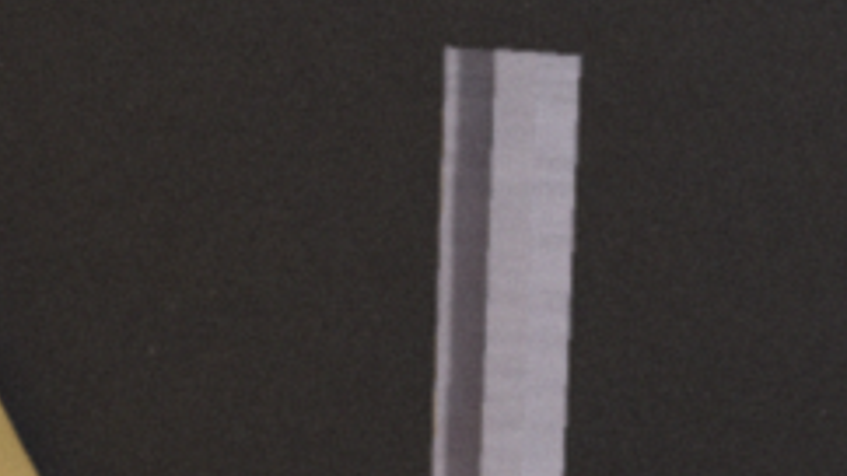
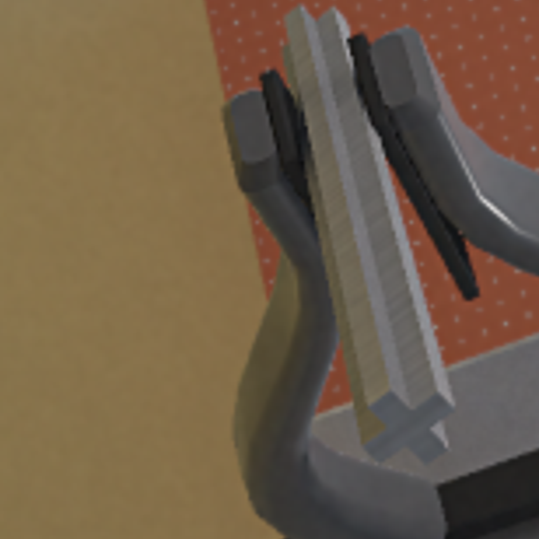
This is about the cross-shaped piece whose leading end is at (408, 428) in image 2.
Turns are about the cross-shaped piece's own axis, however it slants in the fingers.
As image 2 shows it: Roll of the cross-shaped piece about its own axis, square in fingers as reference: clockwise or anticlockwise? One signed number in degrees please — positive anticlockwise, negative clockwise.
16.0

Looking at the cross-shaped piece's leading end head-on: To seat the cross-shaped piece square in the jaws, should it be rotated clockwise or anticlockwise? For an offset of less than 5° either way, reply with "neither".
clockwise

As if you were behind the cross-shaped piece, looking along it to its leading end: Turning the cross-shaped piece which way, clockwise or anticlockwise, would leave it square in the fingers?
anticlockwise
